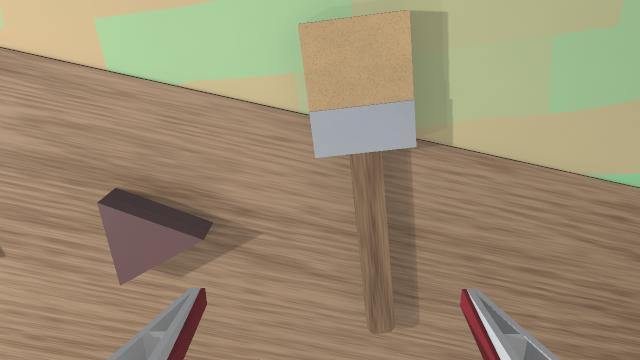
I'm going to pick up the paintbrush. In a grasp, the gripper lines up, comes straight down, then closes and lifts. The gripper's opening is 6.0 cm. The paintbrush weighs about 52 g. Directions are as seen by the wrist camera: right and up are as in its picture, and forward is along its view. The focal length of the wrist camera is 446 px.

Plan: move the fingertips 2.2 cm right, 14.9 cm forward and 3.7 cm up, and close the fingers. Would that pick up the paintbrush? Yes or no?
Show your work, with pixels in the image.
Open fingertips: [311, 163] and [416, 163]
Their height above the table: 0.8 cm
Way in: clear.
The fingers overlap it by 0.4 cm from their tips.
Width at the pads: 1.8 cm
Once gripped, the pads press on it about 5° from head-on.
Weight: about 52 g
Center of mass: [364, 152], 0.6 cm horizontally from the middle of where it's gripped
The pads can hold that.
Answer: Yes
